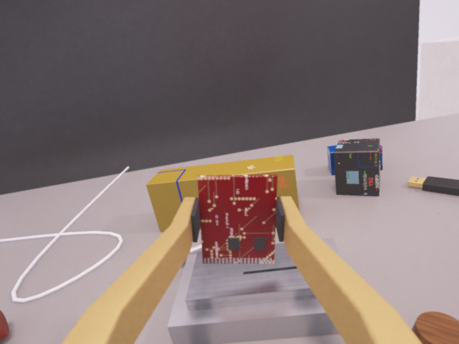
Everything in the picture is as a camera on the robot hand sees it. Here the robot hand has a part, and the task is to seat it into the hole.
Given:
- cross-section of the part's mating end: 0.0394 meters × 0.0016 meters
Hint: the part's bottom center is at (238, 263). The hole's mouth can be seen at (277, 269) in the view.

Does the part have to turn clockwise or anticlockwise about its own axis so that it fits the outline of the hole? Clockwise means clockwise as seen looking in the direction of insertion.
clockwise
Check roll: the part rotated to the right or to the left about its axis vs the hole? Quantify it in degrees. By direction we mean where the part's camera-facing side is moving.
2 degrees right
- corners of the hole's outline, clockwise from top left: (243, 272), (312, 264), (313, 266), (243, 274)
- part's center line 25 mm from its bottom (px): (237, 223)
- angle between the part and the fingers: 90 degrees
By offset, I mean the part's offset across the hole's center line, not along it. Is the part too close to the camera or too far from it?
Too close
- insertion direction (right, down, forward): [0.18, 0.92, 0.35]
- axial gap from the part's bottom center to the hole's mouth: 10.1 mm
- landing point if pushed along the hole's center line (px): (241, 277)
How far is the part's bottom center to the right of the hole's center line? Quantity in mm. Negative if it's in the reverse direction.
-21.2
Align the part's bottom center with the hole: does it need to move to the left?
no
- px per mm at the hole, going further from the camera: 1.2
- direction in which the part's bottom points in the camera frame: [0.02, 0.93, 0.36]
